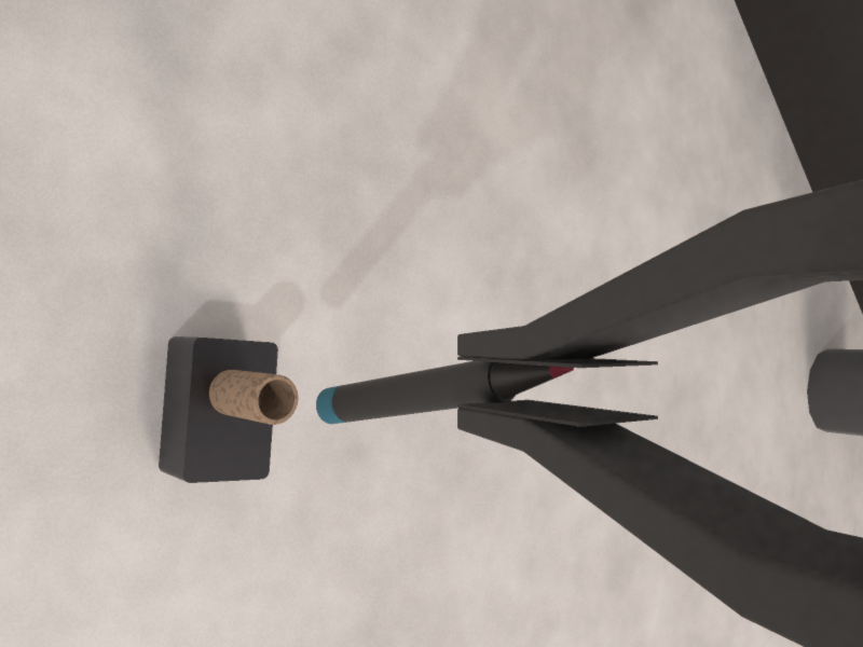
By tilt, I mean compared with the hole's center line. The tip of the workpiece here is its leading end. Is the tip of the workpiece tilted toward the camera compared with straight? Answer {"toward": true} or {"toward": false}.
{"toward": true}
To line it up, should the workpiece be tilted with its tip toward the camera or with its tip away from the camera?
Tilt it 3° with its tip away from the camera.
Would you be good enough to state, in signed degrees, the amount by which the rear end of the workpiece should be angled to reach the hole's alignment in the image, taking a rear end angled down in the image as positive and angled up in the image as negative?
+11°
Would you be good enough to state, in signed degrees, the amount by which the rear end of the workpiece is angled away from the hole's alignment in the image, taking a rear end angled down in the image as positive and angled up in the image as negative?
-11°
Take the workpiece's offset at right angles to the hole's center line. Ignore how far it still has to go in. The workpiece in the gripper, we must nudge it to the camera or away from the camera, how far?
To the camera, 14 mm.
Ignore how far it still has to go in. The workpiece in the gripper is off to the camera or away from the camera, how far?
Away from the camera, 14 mm.
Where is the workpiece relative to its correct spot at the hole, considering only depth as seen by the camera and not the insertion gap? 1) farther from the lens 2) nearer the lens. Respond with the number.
1
